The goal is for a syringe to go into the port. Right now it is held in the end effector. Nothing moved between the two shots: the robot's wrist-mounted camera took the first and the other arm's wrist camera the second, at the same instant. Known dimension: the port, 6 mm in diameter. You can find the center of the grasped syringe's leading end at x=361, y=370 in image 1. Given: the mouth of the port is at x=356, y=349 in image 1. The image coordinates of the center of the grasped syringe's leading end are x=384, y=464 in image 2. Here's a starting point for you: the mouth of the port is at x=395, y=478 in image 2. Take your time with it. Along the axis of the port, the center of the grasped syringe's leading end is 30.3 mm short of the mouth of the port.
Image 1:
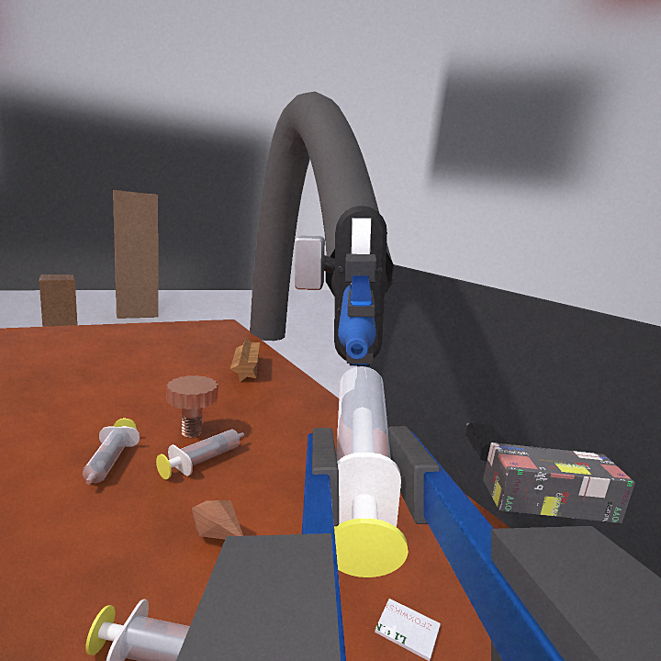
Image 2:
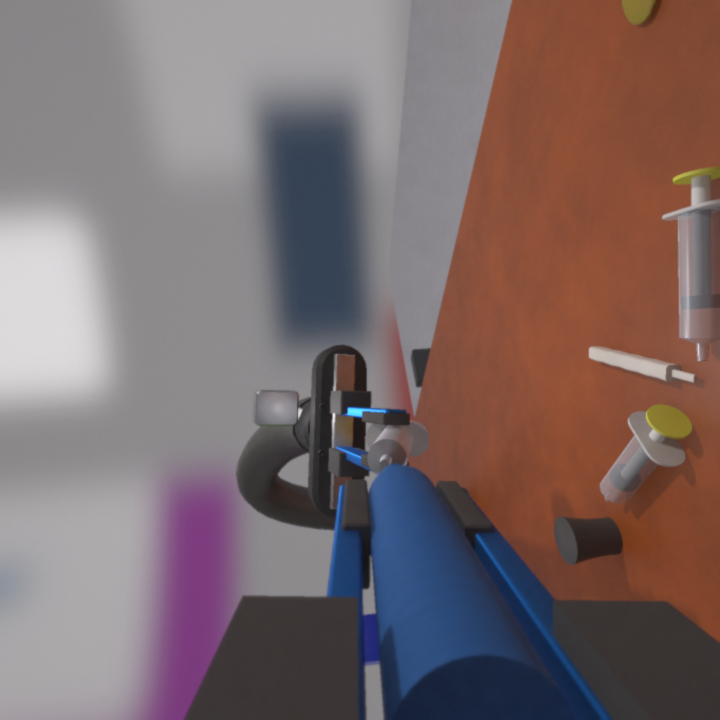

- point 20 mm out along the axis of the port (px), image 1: x=356, y=364
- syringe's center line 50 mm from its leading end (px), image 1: x=363, y=454
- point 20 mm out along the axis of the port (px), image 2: x=390, y=465
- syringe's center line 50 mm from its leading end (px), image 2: x=394, y=443
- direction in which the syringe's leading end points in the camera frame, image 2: [-0.16, -0.01, -0.99]
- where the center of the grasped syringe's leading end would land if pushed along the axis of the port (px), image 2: x=389, y=483
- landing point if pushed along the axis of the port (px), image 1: x=360, y=345
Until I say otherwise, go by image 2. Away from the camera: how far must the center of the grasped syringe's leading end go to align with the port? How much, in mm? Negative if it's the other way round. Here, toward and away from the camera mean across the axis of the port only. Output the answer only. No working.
-1
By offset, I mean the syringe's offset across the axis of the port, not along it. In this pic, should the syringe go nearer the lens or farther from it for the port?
Nearer
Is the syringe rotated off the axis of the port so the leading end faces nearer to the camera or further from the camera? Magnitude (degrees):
nearer, 4 deg
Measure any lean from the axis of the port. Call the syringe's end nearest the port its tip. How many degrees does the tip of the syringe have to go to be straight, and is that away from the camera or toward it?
4°, away from the camera
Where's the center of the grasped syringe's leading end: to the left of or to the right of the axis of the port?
left
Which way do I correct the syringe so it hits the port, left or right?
right
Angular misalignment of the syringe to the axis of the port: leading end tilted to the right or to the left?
left
